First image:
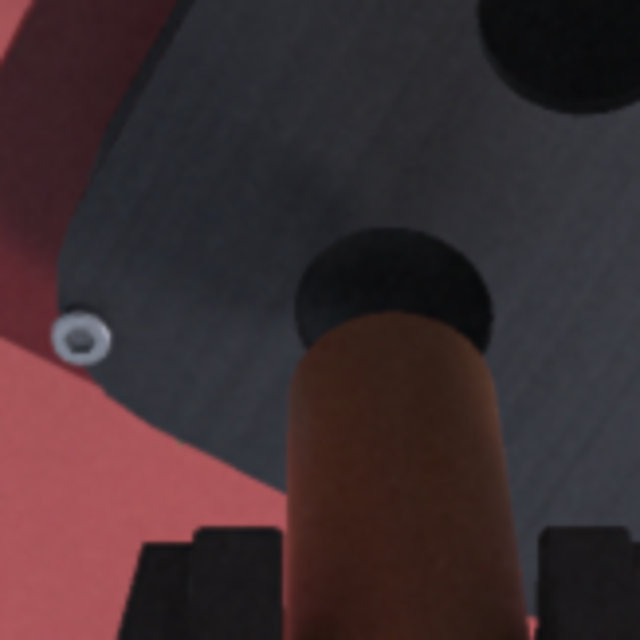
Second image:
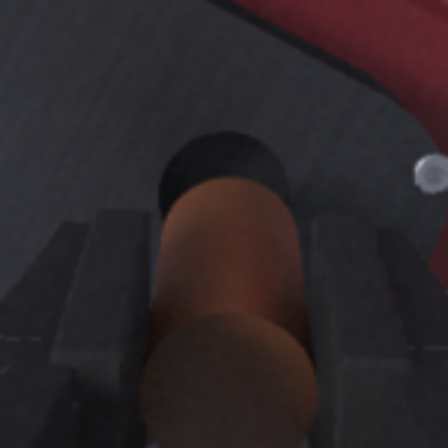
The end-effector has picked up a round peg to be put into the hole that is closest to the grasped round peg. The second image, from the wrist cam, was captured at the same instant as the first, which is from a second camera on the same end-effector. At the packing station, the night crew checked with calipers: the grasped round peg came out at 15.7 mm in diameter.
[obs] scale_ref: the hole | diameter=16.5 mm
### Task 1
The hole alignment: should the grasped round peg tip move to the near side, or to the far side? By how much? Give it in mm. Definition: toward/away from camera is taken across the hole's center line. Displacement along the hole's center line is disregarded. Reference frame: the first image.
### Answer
Far side, 1.7 mm

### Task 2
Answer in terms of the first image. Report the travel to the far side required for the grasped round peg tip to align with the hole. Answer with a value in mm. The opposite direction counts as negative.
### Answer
+1.7

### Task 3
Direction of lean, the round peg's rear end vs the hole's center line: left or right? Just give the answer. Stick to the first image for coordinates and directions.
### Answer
Right

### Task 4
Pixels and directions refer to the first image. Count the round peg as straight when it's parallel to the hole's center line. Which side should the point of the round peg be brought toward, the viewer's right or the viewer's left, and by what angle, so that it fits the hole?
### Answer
The viewer's right, 5.3°
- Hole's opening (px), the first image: (393, 315)
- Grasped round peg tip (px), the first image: (391, 403)
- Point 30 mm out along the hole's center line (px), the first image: (371, 566)
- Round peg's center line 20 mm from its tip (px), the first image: (404, 589)
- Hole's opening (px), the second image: (224, 195)
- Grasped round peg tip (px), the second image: (229, 243)
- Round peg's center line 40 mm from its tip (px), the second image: (229, 377)
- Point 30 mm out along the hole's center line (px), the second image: (249, 274)
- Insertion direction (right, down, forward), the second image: [-0.07, -0.25, 0.96]
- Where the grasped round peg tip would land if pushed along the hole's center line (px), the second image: (219, 208)
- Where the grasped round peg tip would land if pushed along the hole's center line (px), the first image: (400, 298)

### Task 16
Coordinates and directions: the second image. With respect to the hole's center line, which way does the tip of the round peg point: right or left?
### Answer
Right

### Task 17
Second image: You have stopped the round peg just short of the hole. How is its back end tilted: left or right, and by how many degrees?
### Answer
Left, 5.1°

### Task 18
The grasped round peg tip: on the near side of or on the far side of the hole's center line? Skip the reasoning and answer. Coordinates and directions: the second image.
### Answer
Far side

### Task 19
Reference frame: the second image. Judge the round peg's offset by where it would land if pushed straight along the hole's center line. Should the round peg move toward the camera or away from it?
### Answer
toward
